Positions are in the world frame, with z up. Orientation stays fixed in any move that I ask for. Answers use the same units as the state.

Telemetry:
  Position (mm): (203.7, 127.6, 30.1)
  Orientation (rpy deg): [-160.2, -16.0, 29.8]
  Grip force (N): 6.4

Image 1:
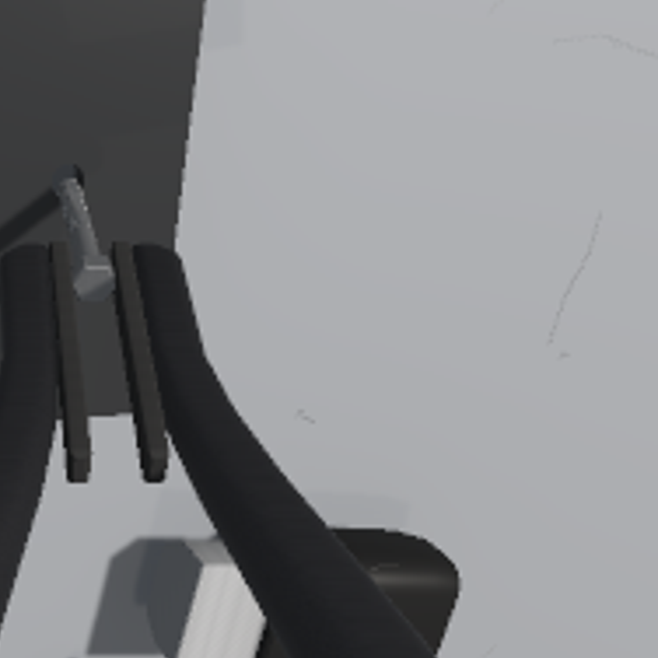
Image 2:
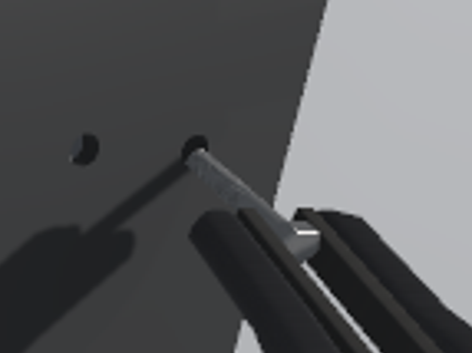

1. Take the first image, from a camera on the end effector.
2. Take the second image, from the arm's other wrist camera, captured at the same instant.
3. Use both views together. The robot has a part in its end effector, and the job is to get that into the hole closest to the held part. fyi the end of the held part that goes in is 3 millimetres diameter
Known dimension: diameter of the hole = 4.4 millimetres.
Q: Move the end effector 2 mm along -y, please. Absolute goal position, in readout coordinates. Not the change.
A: (203.7, 125.6, 30.1)
